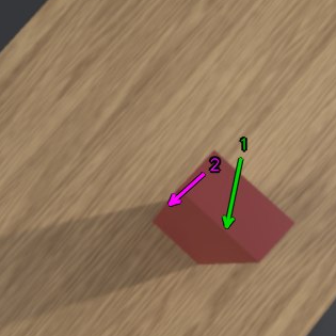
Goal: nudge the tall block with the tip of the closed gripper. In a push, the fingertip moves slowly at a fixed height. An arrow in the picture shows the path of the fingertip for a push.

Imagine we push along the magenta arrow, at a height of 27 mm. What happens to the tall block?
It slides, and turns counterclockwise by about 30° (seen from above).
